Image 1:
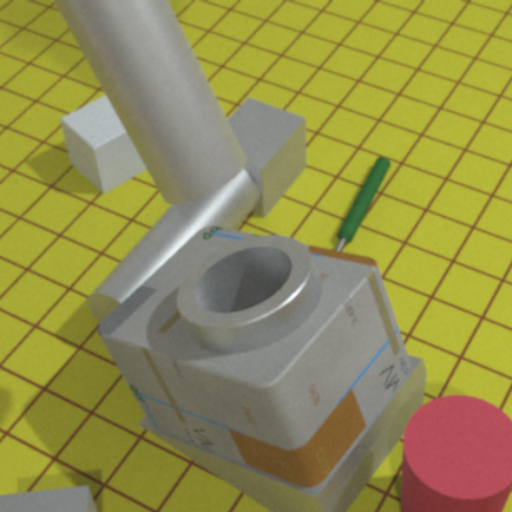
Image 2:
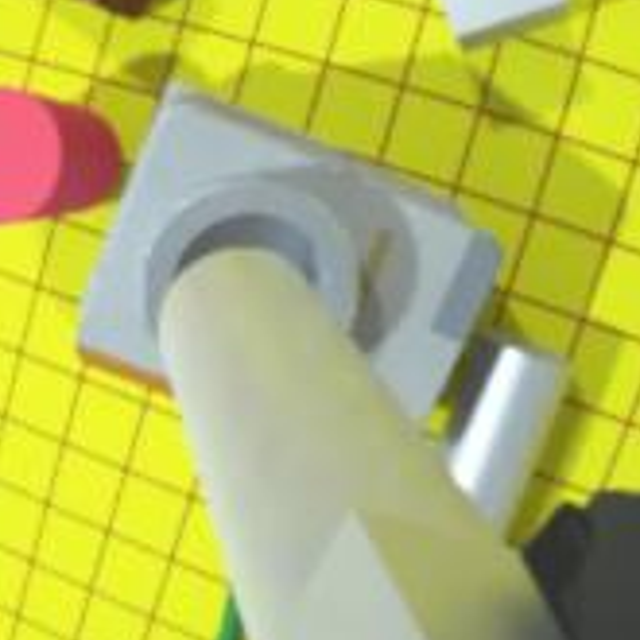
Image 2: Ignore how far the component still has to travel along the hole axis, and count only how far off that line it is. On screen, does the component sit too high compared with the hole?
Yes
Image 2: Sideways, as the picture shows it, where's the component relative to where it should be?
Too far left
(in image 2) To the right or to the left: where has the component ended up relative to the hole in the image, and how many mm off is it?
To the left, 4 mm
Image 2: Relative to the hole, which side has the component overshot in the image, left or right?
Left
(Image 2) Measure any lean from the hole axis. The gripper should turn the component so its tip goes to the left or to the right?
So the tip goes to the right.
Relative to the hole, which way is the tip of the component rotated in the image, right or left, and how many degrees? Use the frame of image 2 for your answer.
Left, 8 degrees
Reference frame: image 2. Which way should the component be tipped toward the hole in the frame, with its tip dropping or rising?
dropping
